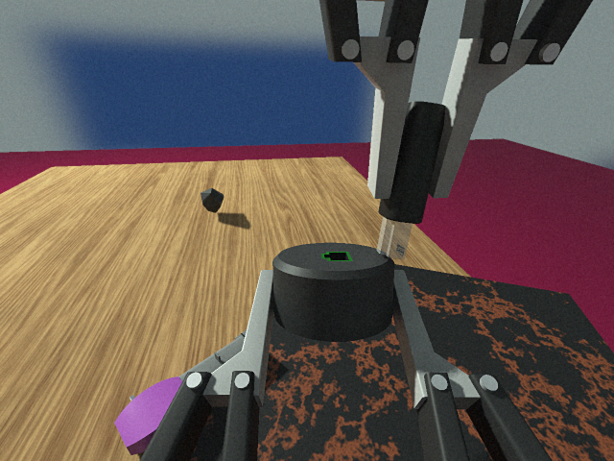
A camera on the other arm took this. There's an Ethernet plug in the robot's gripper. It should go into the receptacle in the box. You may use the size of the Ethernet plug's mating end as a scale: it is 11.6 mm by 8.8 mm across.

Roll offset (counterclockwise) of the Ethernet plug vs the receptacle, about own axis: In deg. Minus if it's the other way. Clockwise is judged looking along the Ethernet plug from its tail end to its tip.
4
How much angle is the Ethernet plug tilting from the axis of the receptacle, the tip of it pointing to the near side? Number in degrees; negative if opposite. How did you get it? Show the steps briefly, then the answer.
If it were straight, the Ethernet plug would be seen about 76° from end-on
It's seen about 75° from end-on
Its tail end leans 76 - 75 = 1° to the near side, so its tip points to the far side
Answer: -1
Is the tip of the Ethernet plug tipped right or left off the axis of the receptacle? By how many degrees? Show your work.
Tip at (391, 254)
50 mm back along its center line: (418, 124)
If it were straight, that would be at (397, 124)
The difference has a component of 20.5 px right
At about 2.84 px/mm, that's 20.5 / 2.84 = 7.2 mm
Its tail end leans asin(7.2 / 50) = 8° that way, so its tip points left
Answer: Left, 8 deg
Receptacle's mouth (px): (338, 256)
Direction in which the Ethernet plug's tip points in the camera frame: [-0.13, 0.96, 0.23]
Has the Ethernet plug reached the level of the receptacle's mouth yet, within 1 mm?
Yes
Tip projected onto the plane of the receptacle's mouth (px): (391, 256)
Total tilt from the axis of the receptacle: 9 deg
